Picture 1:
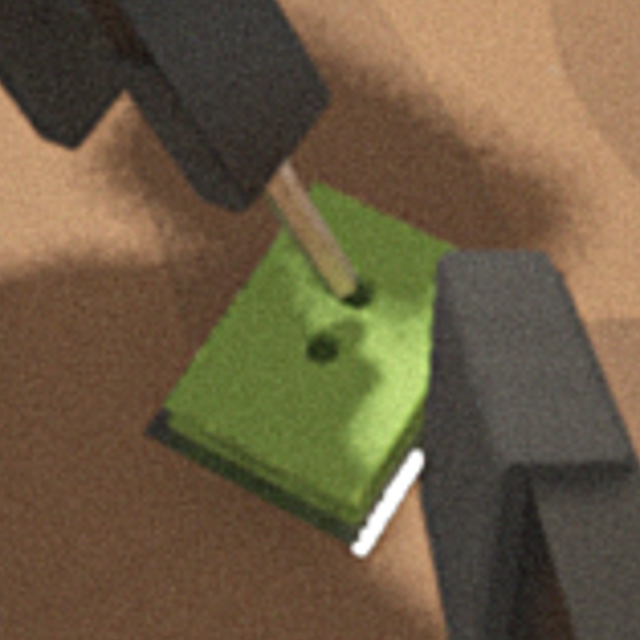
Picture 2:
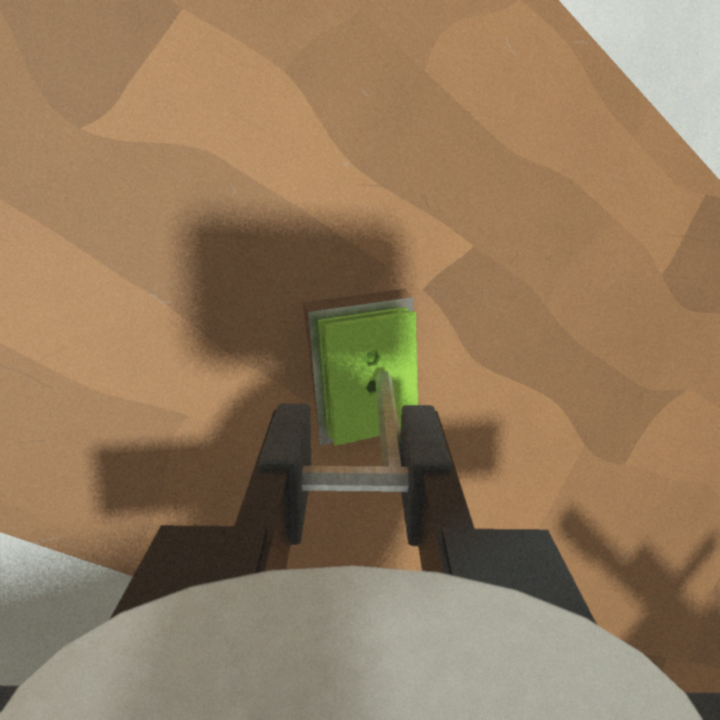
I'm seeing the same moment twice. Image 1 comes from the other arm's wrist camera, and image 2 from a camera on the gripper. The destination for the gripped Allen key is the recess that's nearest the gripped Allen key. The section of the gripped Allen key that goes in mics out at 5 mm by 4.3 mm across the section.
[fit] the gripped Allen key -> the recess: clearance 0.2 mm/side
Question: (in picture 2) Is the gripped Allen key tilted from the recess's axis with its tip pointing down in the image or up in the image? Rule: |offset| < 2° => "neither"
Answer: up

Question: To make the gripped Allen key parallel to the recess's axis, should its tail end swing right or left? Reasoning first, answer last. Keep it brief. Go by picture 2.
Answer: Tip at (383, 377)
50 mm back along its center line: (393, 467)
If it were straight, that would be at (473, 451)
The difference has a component of 73.0 px left
At about 4.16 px/mm, that's 73.0 / 4.16 = 17.5 mm
Its tail end leans asin(17.5 / 50) = 20° that way, so its tip points right
Final answer: right

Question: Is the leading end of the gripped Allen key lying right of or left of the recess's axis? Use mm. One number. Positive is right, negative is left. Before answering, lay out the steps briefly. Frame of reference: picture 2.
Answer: Tip at (383, 377), recess at (372, 359)
Gap along the axis ≈ 8.2 mm
Pushed straight in, it lands at (373, 369)
Its miss has a component of 0.7 px right
Scale that way ≈ 2.93 px/mm
Offset = 0.7 / 2.93 = 0.2 mm
Final answer: 0.2

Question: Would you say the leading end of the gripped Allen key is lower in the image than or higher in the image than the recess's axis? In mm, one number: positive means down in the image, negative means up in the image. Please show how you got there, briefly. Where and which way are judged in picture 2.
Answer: Tip at (383, 377), recess at (372, 359)
Gap along the axis ≈ 8.2 mm
Pushed straight in, it lands at (373, 369)
Its miss has a component of 10.0 px down in the image
Scale that way ≈ 2.98 px/mm
Offset = 10.0 / 2.98 = 3.4 mm
Final answer: 3.4
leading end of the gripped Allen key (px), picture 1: (341, 285)
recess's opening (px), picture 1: (356, 293)
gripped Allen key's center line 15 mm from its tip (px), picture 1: (300, 219)
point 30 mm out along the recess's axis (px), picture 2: (415, 392)
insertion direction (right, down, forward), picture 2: [-0.35, -0.28, 0.89]
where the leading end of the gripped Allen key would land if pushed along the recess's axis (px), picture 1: (344, 312)
